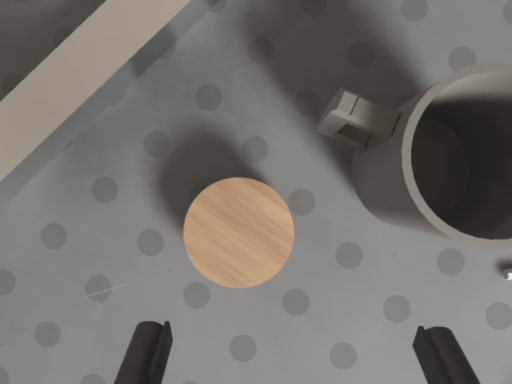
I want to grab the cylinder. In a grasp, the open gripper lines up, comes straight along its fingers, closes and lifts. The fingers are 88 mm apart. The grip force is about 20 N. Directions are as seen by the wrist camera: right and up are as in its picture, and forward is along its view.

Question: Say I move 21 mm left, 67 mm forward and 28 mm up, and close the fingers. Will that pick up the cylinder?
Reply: Yes.
